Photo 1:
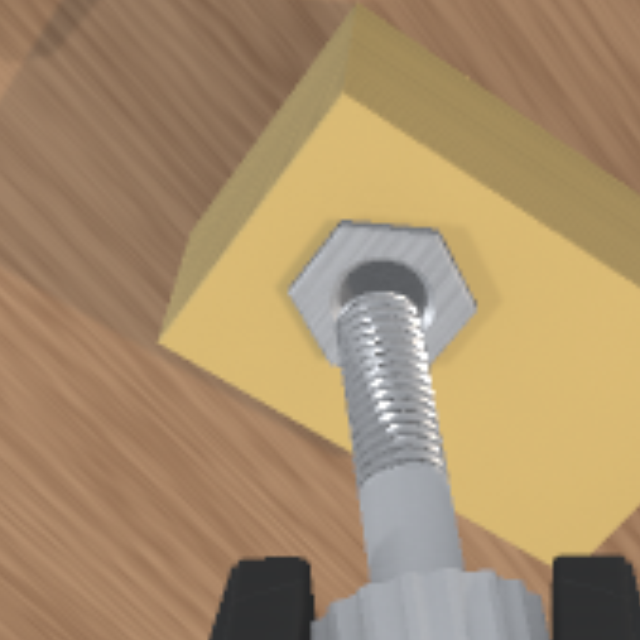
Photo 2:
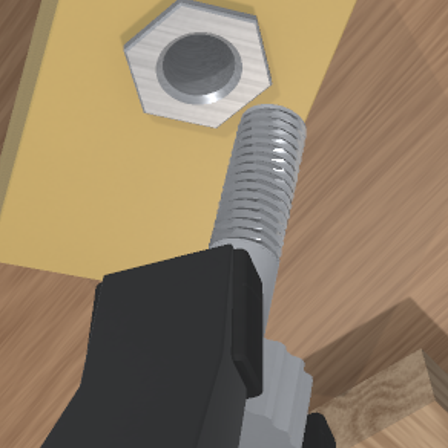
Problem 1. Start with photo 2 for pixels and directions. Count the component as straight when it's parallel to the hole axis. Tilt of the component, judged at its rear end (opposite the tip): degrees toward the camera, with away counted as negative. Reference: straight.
-13°
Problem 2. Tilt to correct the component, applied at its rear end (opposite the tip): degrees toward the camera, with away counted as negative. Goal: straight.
13°
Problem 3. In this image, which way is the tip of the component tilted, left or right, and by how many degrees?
Right, 17 degrees
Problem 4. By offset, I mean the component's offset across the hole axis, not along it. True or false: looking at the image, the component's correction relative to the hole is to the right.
False
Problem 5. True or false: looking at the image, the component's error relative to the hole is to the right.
True
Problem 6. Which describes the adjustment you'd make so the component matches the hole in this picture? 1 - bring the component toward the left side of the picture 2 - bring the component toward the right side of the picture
1
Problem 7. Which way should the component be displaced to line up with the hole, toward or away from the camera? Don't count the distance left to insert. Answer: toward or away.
away
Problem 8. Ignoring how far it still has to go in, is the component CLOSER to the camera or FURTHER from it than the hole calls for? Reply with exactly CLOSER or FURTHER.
CLOSER
